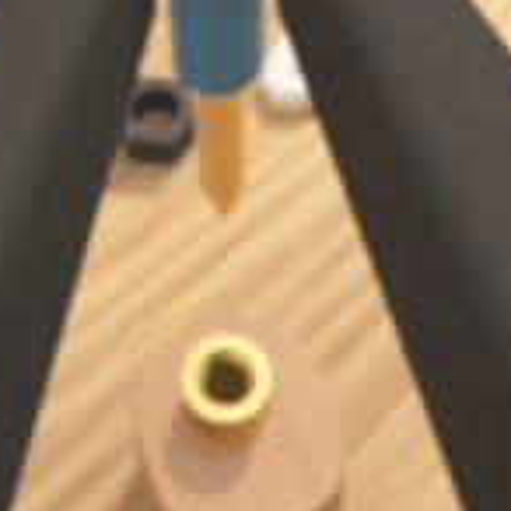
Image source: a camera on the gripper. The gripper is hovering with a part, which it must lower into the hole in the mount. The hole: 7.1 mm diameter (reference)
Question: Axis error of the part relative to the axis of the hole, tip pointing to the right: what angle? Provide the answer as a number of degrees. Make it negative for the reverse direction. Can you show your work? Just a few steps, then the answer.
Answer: Tip at (223, 216)
30 mm back along its center line: (218, 77)
If it were straight, that would be at (218, 75)
The difference has a component of 0.0 px to the left
At about 8.56 px/mm, that's 0.0 / 8.56 = 0.0 mm
Its back end leans asin(0.0 / 30) = 0° that way
=> 0
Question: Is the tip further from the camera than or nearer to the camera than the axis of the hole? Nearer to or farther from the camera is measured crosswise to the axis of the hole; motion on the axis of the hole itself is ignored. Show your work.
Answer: Tip at (223, 216), hole at (226, 377)
Gap along the axis ≈ 51.9 mm
Pushed straight in, it lands at (230, 401)
Its miss has a component of 24.7 px nearer to the camera
Scale that way ≈ 6.29 px/mm
Offset = 24.7 / 6.29 = 3.9 mm
=> Nearer
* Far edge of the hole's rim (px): (225, 355)
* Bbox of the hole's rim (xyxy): [204, 355, 249, 399]
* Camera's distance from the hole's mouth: 23.7 cm
